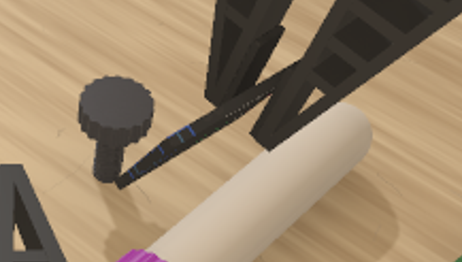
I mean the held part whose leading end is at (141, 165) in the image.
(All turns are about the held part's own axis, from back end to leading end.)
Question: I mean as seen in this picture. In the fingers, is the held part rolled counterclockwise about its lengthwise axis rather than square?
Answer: No
